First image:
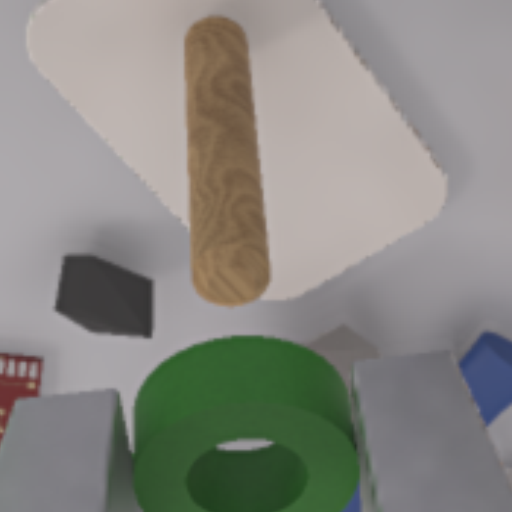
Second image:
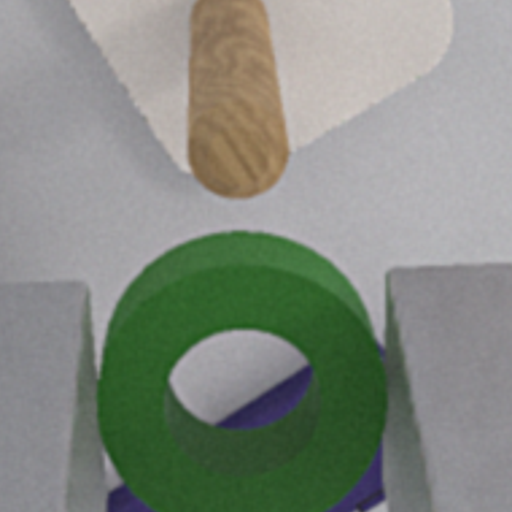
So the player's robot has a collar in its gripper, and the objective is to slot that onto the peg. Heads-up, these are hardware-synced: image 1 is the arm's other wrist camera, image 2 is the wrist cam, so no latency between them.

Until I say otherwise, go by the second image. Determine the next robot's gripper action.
Tilt the collar's rear end 3 degrees farther from the camera, pivoting on its leading end. Shift the collar 1 mm right and 8 mm closer to the camera. Then push it straight on.
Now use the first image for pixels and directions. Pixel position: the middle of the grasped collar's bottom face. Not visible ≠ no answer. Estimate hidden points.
(242, 411)
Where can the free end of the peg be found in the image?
(231, 286)
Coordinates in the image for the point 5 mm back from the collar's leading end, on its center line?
(245, 449)
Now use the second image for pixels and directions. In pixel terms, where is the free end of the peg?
(238, 156)
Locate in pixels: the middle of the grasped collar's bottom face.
(240, 361)
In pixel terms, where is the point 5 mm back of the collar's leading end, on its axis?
(242, 384)
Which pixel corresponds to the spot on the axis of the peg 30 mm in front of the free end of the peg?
(246, 269)
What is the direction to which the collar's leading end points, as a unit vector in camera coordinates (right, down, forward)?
[-0.08, -0.30, 0.95]
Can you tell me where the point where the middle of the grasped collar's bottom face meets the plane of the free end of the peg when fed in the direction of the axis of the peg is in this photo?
(234, 236)
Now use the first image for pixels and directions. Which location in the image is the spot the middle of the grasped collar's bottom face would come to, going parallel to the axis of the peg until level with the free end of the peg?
(230, 233)
